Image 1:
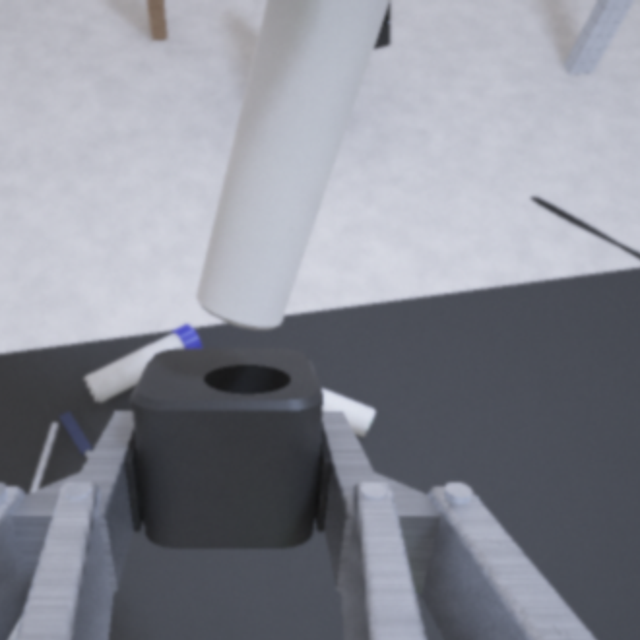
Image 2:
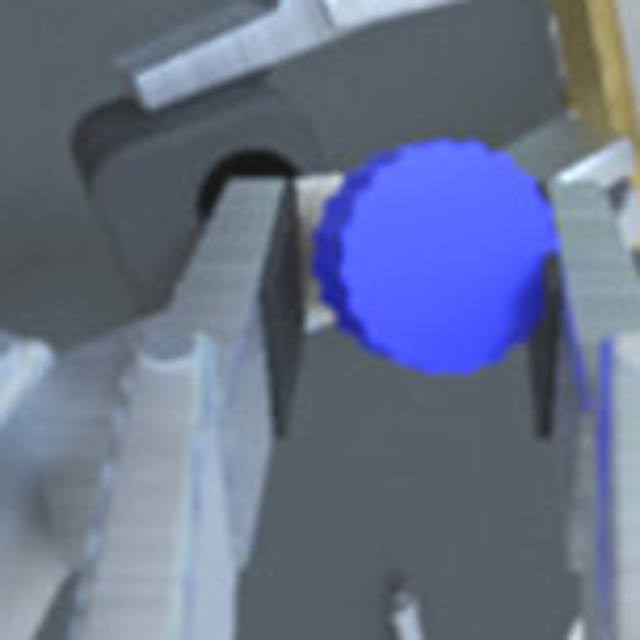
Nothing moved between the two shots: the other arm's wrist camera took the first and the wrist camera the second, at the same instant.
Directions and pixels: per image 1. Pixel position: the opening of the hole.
(247, 378)
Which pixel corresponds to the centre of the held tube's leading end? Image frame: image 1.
(238, 312)
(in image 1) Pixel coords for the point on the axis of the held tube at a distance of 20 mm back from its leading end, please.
(268, 208)
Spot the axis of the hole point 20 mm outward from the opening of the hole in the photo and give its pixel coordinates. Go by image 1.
(247, 280)
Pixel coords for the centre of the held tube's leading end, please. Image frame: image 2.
(271, 240)
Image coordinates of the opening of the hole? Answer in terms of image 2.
(252, 202)
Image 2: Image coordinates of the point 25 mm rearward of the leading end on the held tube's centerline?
(315, 245)
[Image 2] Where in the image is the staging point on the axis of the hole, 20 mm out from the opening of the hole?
(285, 240)
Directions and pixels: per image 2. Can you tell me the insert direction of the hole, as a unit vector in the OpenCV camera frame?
[-0.36, -0.33, 0.87]
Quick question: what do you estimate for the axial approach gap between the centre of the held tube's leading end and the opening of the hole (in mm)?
14
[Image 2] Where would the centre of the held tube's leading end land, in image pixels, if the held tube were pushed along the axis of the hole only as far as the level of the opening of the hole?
(250, 215)
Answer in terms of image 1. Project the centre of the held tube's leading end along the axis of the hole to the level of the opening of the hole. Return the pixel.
(238, 376)
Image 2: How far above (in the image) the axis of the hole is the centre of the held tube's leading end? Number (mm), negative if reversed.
-2
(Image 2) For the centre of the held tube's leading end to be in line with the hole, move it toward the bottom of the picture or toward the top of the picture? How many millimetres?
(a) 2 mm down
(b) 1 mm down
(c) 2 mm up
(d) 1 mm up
c
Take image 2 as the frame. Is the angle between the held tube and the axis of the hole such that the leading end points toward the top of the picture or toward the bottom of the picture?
down
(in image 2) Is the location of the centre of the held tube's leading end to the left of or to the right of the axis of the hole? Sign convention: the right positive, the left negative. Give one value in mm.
0
